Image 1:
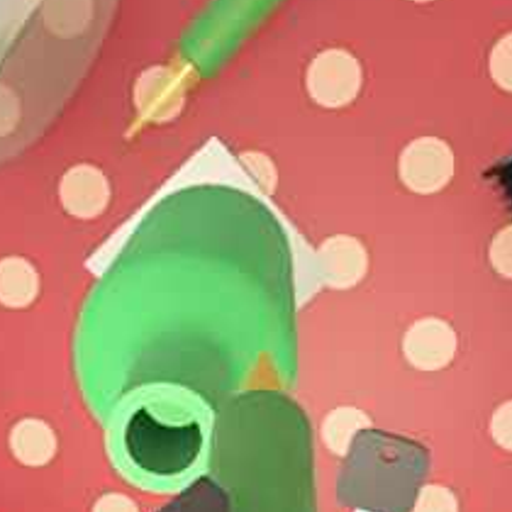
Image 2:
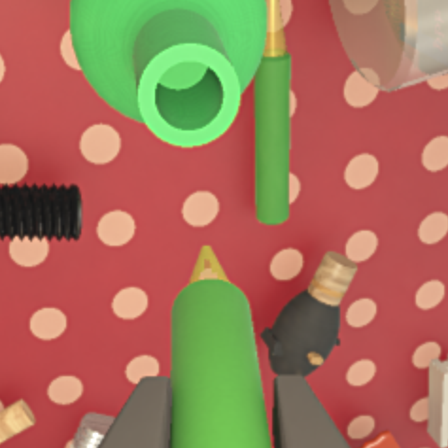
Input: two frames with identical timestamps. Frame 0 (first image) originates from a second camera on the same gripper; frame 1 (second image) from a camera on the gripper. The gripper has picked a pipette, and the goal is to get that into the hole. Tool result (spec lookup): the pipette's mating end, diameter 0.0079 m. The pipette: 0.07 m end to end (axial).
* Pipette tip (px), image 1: x=264, y=358
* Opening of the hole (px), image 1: x=163, y=438
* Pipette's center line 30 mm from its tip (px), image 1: x=260, y=479
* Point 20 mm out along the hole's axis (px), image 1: x=146, y=497
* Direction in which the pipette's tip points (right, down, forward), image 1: [0.05, -0.51, 0.86]
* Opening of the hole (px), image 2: x=189, y=96
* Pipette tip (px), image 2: x=206, y=250
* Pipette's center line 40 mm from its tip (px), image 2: x=216, y=393
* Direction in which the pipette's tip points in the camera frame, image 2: [-0.03, -0.52, 0.85]
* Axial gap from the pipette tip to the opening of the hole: 11.6 mm
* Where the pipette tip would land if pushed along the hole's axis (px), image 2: x=198, y=216
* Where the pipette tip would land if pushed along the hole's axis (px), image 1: x=265, y=333

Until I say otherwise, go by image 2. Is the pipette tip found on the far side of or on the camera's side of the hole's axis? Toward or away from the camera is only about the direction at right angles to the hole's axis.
Far side

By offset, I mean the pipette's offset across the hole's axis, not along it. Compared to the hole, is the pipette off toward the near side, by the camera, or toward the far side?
Toward the far side, 18.9 mm.

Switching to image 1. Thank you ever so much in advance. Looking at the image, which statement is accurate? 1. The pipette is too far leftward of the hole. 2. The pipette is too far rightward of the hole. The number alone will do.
2

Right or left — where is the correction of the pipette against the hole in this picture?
Left
